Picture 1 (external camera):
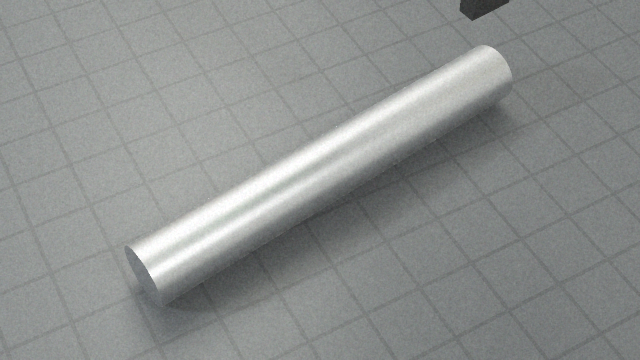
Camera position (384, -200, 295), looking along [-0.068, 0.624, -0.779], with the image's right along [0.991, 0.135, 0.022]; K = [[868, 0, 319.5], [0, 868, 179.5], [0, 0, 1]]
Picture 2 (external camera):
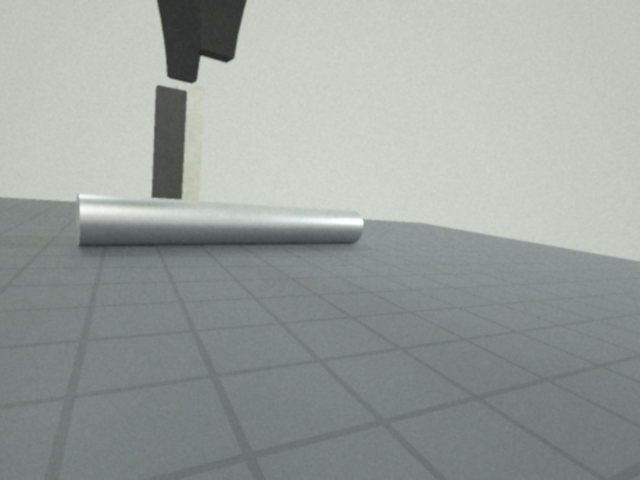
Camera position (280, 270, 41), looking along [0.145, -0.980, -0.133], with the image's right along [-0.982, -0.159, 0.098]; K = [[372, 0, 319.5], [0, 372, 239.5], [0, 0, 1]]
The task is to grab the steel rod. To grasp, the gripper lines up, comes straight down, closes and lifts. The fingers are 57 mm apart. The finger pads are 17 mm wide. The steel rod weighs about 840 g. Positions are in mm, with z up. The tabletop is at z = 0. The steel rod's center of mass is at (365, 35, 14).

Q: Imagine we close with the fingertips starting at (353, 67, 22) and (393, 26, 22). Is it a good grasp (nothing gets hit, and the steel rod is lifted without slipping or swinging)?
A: No

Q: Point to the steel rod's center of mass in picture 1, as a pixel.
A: (334, 163)
